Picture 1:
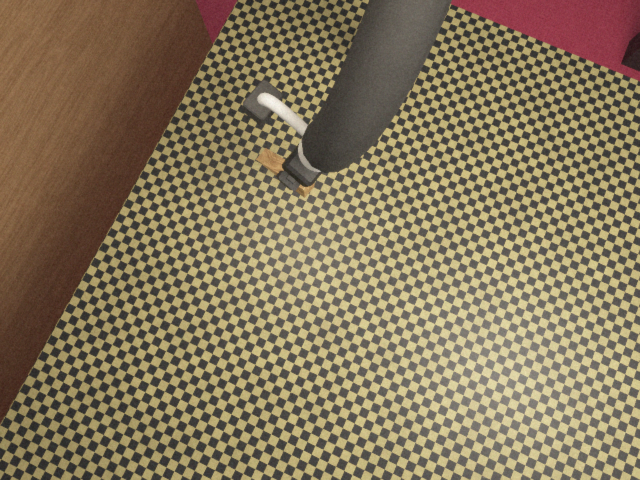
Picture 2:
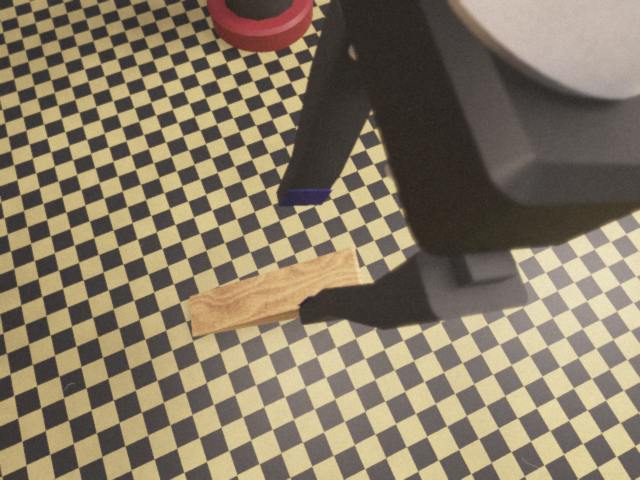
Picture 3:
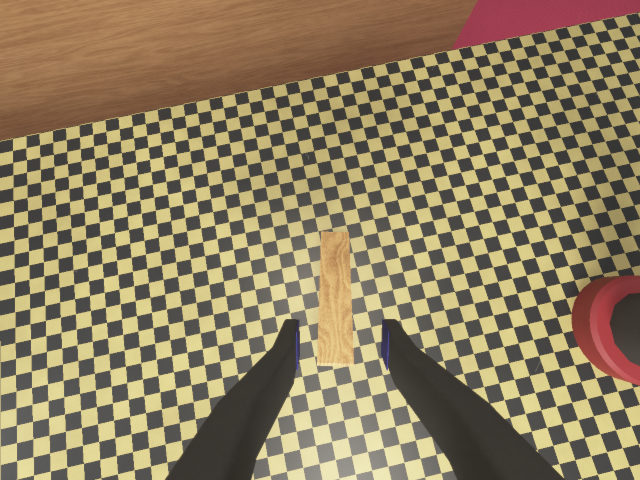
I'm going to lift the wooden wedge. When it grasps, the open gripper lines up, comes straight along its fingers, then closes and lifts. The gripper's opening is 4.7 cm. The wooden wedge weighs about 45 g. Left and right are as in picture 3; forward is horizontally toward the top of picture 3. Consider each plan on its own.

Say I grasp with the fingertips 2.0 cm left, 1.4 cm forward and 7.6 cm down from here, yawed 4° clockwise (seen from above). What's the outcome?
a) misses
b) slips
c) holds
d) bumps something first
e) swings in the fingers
d

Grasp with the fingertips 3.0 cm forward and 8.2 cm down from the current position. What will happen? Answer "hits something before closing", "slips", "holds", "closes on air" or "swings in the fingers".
holds

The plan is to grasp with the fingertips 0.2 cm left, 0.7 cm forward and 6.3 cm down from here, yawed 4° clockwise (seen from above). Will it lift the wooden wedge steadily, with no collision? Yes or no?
Yes

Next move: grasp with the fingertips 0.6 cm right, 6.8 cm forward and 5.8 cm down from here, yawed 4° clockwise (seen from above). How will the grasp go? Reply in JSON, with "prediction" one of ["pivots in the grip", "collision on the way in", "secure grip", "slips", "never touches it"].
{"prediction": "never touches it"}

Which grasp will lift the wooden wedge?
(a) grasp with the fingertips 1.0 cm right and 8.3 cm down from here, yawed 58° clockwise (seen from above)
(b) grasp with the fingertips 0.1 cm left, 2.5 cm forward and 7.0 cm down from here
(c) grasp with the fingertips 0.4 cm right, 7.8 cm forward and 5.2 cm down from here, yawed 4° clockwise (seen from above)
(b)

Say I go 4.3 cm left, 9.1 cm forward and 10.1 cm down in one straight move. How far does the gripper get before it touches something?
About 10.3 cm

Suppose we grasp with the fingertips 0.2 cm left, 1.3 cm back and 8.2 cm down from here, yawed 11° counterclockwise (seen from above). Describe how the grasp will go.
It's held firmly, and lifts cleanly.
